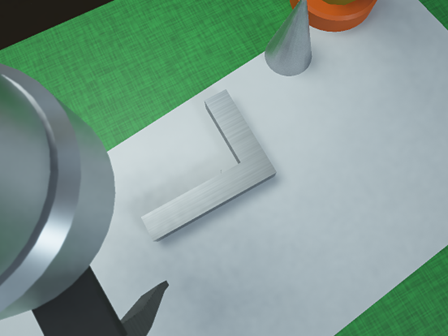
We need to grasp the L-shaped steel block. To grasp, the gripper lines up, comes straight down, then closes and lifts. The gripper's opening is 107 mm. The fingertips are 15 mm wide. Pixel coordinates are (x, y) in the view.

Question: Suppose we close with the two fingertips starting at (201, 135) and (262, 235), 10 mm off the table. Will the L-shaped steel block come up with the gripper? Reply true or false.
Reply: true
